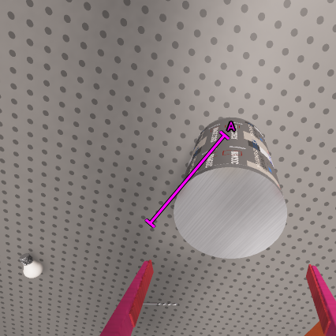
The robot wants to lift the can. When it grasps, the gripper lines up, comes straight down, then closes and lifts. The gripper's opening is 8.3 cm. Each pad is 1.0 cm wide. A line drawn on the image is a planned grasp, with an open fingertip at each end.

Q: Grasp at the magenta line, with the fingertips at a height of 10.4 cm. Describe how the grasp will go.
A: It slips out as the fingers close.
